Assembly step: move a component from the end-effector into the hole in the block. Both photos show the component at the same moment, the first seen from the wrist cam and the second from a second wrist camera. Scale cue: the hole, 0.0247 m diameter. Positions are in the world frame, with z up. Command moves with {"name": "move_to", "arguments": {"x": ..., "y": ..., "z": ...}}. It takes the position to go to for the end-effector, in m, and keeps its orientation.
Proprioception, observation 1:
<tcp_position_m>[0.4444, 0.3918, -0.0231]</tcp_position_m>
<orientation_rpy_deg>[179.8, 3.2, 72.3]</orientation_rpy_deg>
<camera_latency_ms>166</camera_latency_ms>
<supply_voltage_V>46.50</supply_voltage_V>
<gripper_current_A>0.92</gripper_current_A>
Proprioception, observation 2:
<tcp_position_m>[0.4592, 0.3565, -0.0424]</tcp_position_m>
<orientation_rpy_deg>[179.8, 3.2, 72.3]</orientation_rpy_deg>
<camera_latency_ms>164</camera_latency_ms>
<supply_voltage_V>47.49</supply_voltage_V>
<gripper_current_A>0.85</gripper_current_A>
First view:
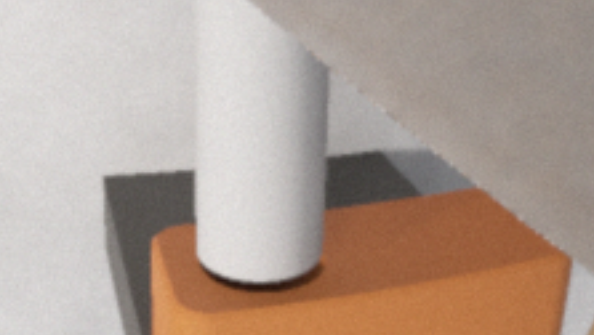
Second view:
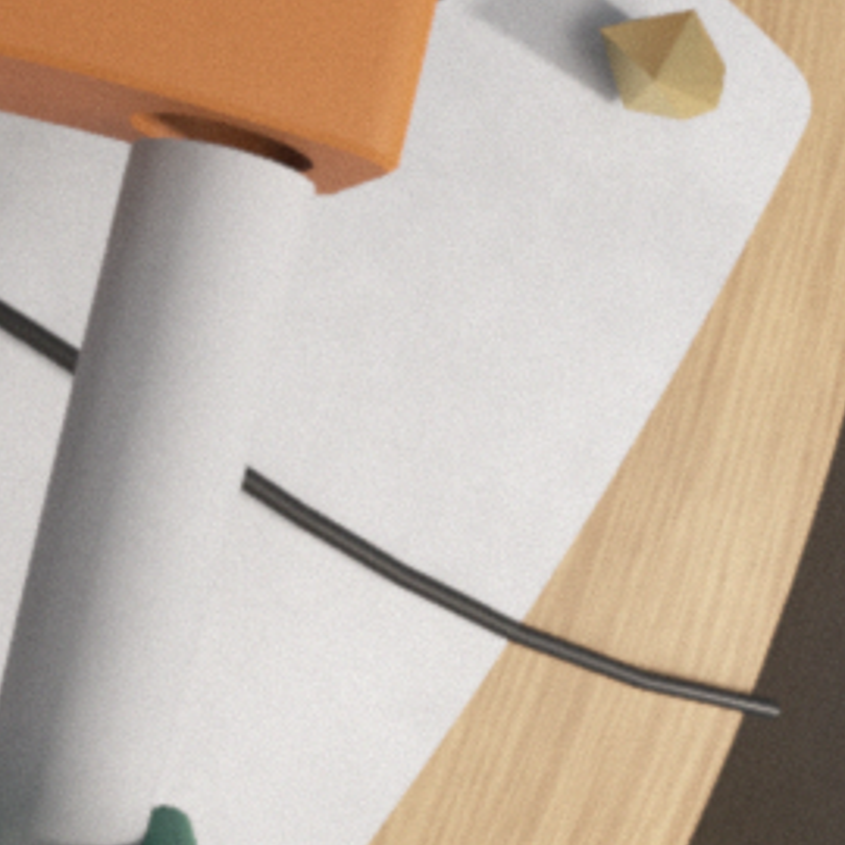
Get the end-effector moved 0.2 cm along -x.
{"name": "move_to", "arguments": {"x": 0.4572, "y": 0.3565, "z": -0.0424}}
